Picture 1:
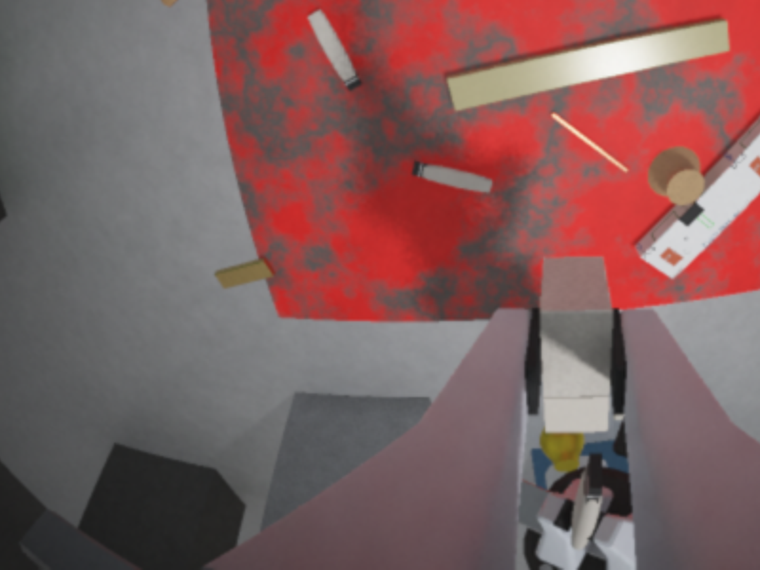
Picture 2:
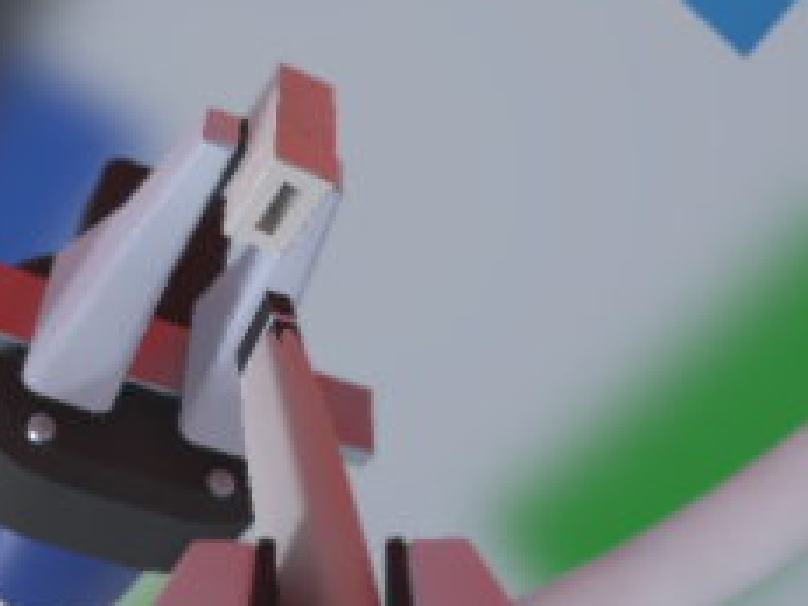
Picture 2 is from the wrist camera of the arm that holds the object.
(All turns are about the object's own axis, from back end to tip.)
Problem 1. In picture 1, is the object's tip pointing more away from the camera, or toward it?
Toward
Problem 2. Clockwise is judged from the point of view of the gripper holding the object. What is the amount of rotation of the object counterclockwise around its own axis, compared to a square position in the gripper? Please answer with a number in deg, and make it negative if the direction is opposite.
-26
